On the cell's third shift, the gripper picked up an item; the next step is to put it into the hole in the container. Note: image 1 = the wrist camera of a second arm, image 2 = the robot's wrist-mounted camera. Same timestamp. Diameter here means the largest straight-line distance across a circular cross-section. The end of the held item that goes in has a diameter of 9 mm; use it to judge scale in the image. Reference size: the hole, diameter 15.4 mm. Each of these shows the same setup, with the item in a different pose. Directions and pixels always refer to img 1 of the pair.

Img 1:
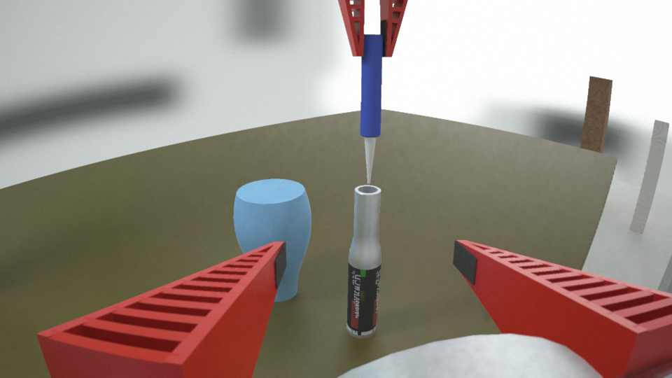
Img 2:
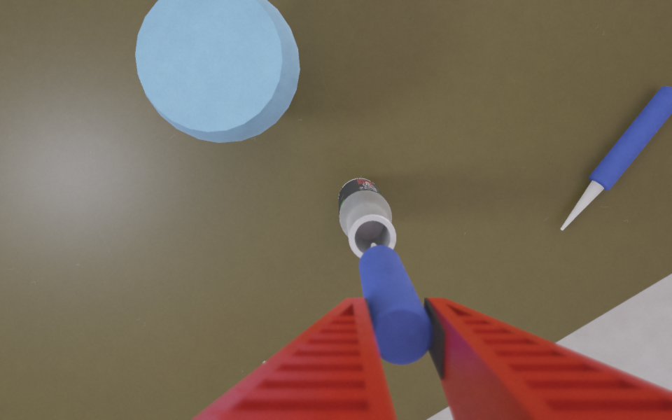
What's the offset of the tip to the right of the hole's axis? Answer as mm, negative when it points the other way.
+0.6
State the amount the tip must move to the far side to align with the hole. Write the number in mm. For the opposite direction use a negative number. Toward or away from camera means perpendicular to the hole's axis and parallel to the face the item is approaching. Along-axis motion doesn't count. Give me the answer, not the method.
+1.6
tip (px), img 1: (368, 183)

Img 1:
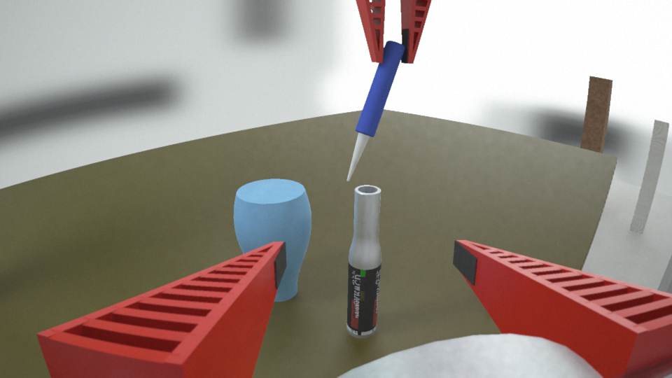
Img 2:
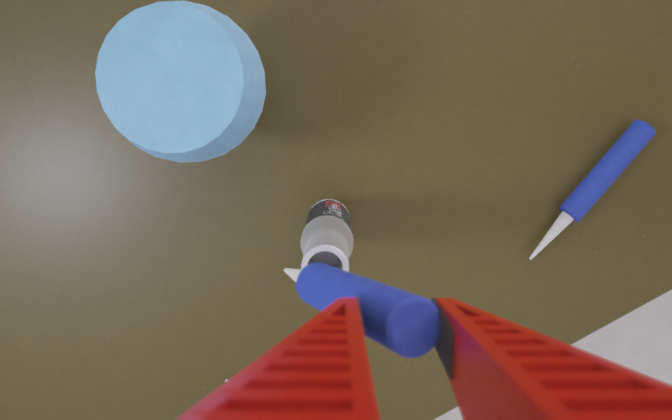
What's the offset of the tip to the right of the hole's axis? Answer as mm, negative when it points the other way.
-15.5
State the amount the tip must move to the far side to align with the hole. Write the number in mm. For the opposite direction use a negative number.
+3.6
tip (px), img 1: (347, 180)

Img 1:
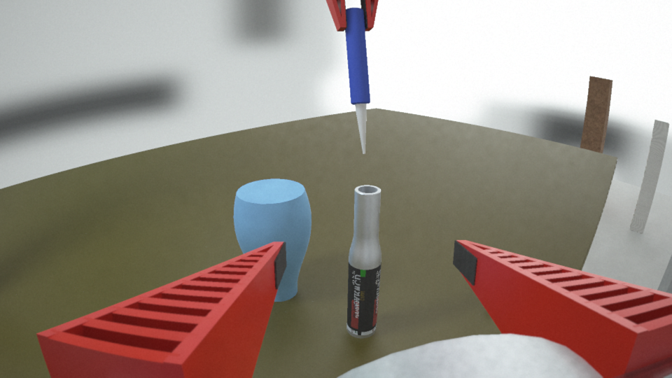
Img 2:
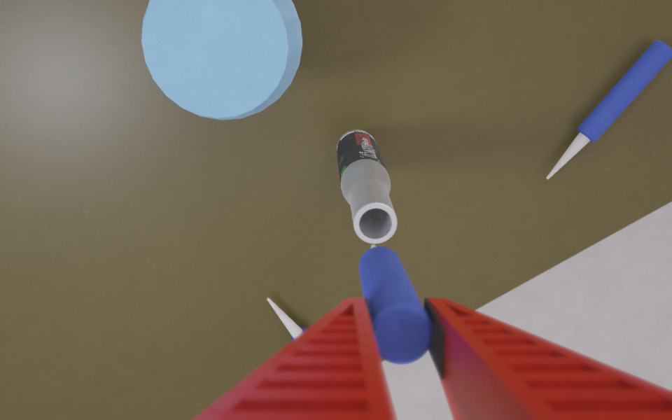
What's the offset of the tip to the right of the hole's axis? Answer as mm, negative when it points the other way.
-3.7
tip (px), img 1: (364, 153)

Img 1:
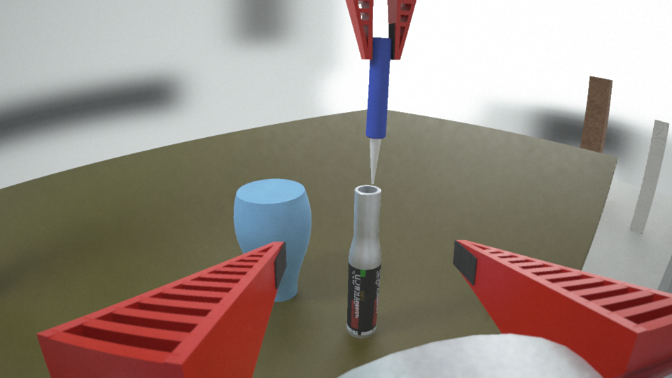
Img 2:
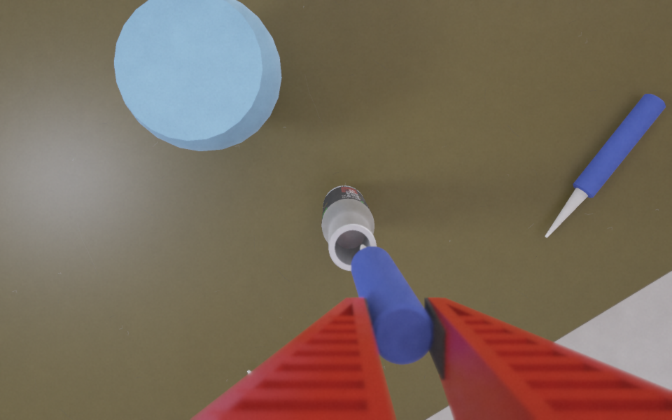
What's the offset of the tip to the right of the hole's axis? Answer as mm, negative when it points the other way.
+3.4
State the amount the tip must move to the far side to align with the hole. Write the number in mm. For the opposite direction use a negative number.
-2.4
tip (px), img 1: (372, 183)

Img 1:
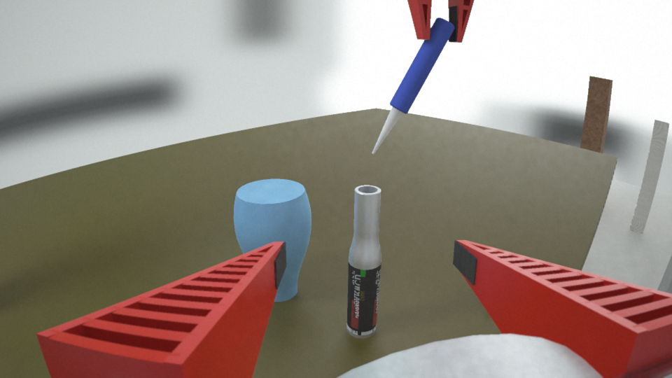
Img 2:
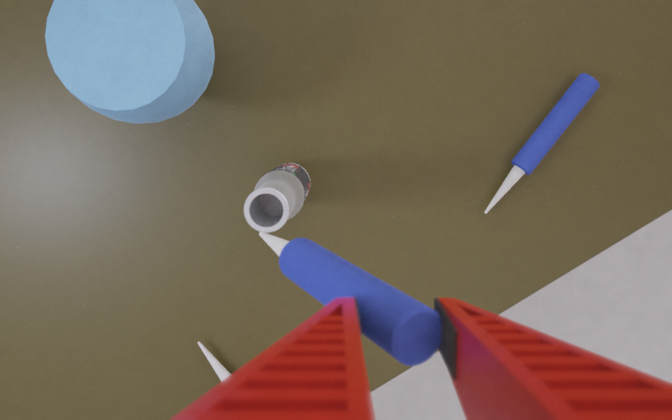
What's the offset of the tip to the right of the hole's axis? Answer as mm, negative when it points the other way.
+2.9
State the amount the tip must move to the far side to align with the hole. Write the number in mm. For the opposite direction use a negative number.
+4.8
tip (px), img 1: (372, 153)

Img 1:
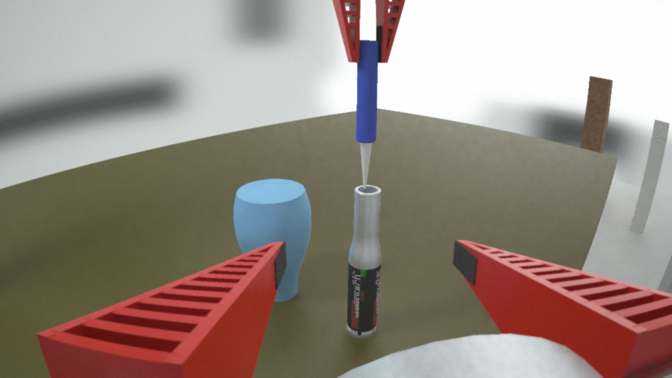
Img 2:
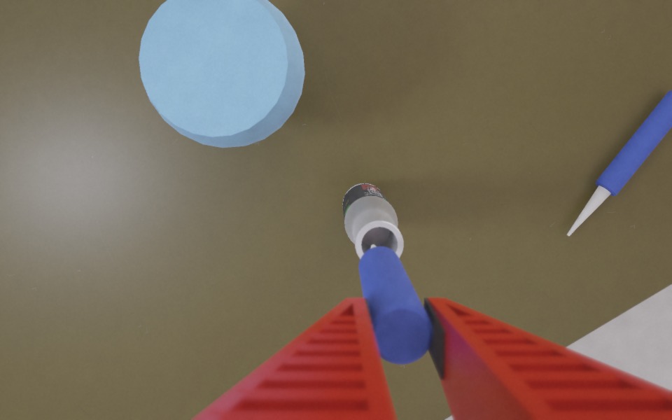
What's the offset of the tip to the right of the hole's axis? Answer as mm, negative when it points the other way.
-2.5
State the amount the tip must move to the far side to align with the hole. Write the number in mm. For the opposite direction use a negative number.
+1.2
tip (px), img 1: (364, 188)
